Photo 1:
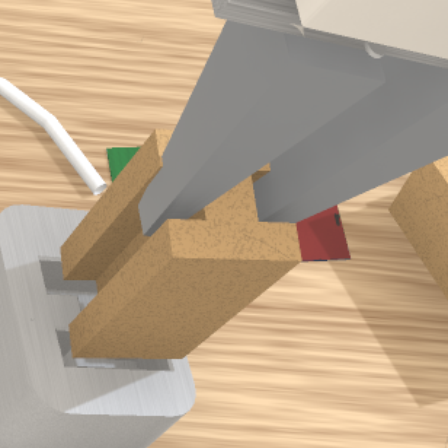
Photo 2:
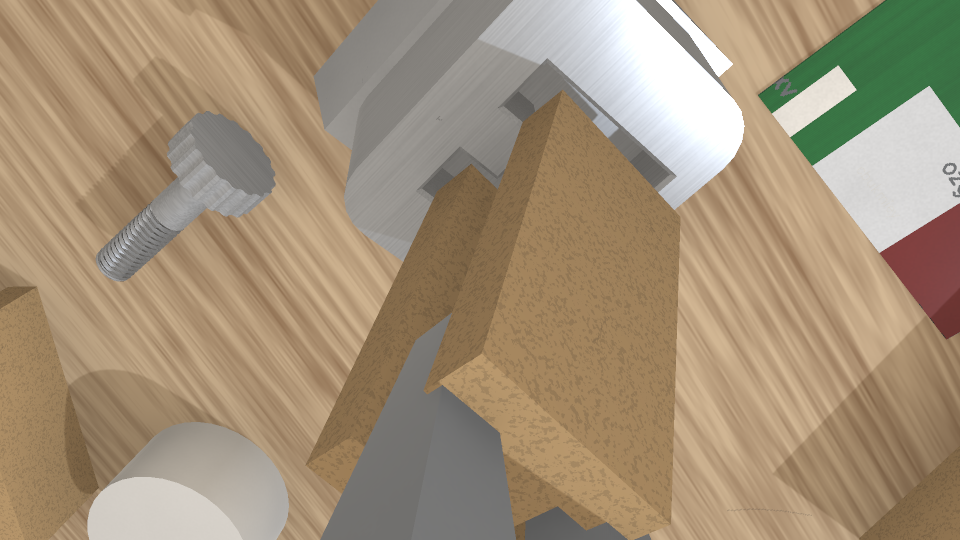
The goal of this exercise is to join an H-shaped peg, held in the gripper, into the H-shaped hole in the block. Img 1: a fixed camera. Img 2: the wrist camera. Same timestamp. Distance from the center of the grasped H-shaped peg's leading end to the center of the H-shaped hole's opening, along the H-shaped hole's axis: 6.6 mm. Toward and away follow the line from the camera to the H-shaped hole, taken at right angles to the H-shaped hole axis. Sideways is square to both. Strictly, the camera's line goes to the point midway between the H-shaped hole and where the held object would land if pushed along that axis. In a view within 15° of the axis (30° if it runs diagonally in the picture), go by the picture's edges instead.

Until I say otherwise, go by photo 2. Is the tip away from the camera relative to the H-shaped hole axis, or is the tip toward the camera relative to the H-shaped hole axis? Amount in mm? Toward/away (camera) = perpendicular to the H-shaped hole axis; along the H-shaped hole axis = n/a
Away, 1.6 mm
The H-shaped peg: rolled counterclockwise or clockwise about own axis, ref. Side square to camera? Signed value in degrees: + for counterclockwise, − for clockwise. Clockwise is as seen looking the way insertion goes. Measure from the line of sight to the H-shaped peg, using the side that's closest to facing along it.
-36
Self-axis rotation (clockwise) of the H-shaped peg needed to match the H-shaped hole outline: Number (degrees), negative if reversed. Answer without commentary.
-2
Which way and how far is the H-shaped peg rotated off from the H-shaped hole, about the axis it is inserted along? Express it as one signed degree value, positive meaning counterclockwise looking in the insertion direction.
-2°
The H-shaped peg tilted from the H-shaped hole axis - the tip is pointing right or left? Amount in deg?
Right, 14°
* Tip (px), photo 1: (121, 303)
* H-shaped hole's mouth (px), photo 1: (106, 313)
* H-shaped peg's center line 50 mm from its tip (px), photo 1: (183, 240)
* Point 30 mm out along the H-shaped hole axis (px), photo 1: (152, 263)
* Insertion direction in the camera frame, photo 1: [-0.38, 0.47, 0.80]
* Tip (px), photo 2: (556, 203)
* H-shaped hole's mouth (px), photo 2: (546, 183)
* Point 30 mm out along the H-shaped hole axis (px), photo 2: (563, 260)
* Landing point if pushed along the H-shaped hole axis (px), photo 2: (552, 188)
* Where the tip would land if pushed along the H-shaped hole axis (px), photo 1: (111, 313)
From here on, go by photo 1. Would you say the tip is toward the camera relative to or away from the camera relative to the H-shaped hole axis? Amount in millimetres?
Away, 1.4 mm
